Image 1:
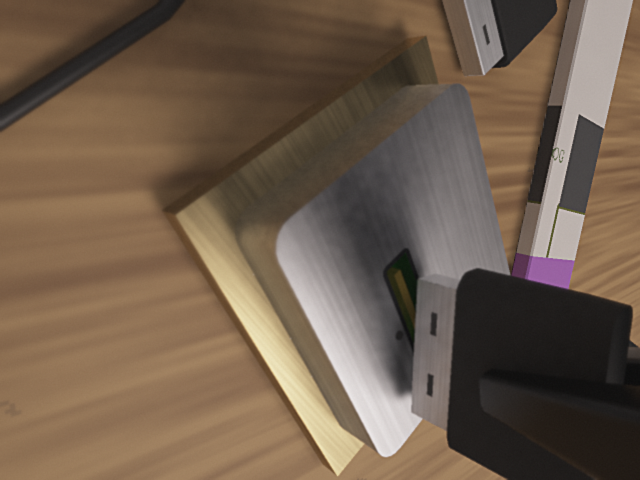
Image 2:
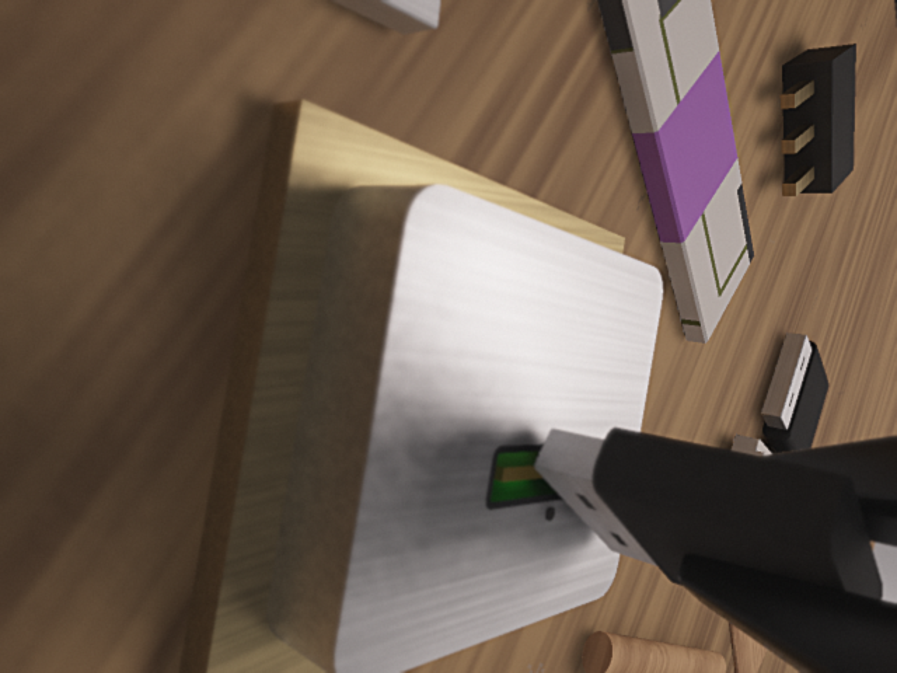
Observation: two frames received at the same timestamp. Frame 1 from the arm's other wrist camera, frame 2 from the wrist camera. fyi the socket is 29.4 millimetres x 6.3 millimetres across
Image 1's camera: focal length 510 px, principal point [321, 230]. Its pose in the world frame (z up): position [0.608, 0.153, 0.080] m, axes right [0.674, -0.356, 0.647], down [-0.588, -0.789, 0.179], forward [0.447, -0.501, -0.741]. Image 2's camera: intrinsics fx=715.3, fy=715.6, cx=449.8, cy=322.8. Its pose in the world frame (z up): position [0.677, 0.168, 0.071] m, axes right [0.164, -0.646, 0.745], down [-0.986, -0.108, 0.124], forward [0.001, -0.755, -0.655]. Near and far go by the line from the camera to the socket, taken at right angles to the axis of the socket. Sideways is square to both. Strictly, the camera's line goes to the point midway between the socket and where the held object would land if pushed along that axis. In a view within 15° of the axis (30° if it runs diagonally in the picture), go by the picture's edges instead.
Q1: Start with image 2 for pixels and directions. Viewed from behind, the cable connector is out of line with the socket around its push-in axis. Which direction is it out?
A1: Clockwise

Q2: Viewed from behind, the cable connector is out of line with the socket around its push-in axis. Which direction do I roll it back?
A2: Counterclockwise

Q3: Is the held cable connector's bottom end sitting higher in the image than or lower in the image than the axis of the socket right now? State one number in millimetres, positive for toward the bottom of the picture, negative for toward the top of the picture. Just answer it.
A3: +1.8

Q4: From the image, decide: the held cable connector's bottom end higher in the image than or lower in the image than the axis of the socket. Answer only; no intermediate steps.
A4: Lower

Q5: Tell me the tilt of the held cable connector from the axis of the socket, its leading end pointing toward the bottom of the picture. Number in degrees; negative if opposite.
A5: +2

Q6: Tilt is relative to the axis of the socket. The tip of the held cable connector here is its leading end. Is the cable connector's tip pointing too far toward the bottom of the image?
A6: Yes

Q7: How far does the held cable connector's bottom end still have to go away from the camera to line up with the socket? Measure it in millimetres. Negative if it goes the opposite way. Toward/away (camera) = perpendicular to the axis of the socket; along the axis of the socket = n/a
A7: -5.1
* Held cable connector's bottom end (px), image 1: [422, 343]
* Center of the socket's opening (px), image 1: [415, 315]
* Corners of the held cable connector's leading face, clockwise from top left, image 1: [417, 278], [435, 272], [427, 402], [410, 413]
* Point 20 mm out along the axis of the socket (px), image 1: [503, 349]
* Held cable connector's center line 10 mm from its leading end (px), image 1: [464, 360]
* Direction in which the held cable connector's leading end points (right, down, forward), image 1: [-0.67, -0.16, 0.73]
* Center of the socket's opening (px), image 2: [555, 472]
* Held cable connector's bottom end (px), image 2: [582, 493]
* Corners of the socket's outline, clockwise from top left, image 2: [497, 453], [608, 448], [602, 487], [489, 502]
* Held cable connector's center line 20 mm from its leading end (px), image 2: [720, 532]
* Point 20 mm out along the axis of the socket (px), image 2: [691, 514]
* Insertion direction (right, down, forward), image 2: [-0.75, -0.12, 0.66]
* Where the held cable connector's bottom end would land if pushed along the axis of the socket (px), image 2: [569, 489]
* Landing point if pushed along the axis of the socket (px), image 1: [413, 339]

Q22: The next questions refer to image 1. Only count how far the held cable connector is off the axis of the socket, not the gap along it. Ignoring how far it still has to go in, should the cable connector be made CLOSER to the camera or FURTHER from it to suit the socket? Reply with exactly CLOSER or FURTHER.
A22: CLOSER

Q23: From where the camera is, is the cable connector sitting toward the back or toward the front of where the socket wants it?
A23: back
